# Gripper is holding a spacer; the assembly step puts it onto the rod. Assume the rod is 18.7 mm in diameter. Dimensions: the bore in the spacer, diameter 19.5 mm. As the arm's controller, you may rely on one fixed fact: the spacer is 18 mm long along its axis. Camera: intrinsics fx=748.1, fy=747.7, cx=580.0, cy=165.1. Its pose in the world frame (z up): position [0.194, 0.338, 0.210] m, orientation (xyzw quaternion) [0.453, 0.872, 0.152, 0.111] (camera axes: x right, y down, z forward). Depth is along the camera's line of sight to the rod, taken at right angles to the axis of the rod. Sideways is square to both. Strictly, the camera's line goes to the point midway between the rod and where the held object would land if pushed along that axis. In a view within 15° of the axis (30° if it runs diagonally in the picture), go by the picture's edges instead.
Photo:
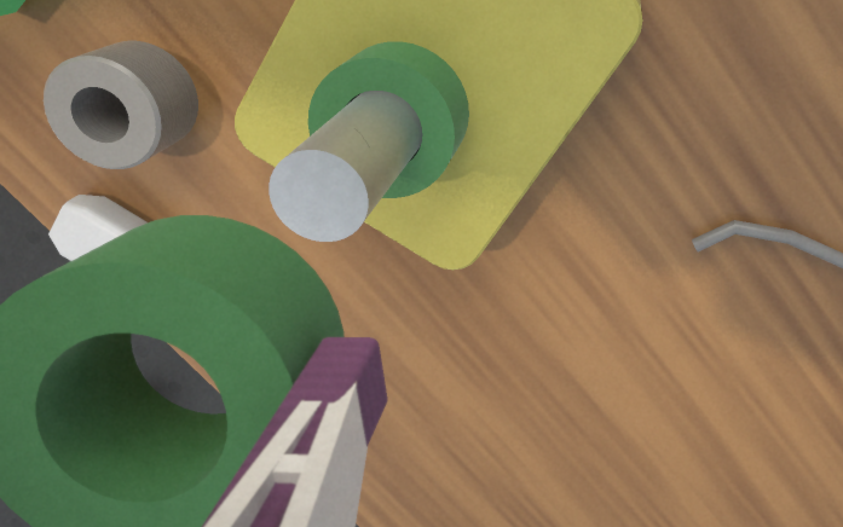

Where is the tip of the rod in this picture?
(318, 196)
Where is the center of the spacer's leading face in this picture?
(209, 344)
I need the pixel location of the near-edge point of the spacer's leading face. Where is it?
(296, 250)
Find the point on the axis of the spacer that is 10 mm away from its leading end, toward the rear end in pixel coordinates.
(170, 382)
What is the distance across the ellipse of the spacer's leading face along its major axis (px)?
280
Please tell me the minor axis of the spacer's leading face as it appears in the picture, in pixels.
245
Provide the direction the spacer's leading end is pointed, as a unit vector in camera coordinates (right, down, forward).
[-0.03, -0.21, 0.98]
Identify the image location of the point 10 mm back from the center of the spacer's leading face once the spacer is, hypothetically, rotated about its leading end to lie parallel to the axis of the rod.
(164, 395)
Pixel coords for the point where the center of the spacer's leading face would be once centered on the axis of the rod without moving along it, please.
(180, 343)
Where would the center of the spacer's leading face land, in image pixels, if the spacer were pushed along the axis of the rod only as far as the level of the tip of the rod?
(338, 197)
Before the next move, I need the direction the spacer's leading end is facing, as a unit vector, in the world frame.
[0.19, 0.02, -0.98]
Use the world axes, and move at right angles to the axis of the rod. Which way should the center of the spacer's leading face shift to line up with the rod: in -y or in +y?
-y
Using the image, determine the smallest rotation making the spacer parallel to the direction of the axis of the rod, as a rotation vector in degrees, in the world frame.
[-1, 11, 0]
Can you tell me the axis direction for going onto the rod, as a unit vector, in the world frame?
[0.00, 0.00, -1.00]
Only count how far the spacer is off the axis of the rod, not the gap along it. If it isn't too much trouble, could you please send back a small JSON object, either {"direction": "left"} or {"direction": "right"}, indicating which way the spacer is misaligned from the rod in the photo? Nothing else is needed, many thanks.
{"direction": "right"}
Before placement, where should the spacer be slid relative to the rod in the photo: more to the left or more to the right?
It should be slid more to the left.
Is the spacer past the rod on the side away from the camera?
No
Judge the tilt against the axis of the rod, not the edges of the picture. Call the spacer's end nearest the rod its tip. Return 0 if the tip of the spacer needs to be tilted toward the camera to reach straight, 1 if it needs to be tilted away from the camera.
0
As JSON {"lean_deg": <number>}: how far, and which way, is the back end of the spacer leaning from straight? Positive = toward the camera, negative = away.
{"lean_deg": 10}
